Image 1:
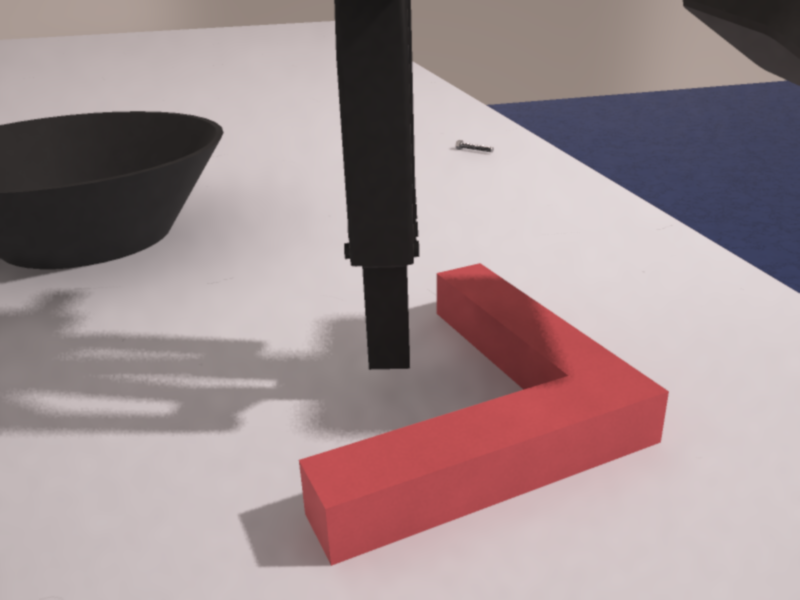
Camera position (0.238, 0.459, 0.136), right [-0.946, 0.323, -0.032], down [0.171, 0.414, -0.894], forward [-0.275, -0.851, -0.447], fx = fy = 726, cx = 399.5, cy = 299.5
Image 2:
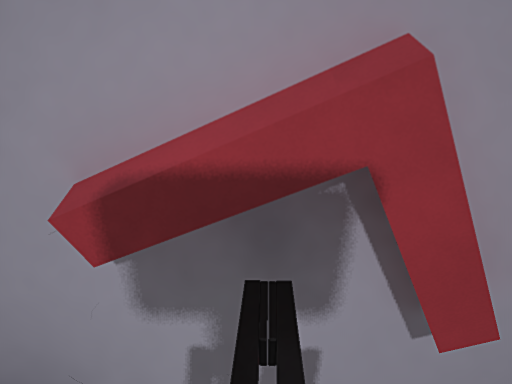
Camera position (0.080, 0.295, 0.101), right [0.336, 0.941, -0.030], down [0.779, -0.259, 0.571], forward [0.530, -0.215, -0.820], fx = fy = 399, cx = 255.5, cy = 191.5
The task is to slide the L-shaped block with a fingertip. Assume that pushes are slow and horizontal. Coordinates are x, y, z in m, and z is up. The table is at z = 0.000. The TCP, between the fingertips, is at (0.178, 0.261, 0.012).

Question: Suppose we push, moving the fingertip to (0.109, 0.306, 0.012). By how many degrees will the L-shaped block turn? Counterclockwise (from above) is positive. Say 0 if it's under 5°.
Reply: -25

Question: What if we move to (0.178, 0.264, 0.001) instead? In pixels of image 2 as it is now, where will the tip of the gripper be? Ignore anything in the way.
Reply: (276, 268)

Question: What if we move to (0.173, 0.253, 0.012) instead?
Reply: (237, 287)

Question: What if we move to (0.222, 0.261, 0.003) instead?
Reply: (302, 346)
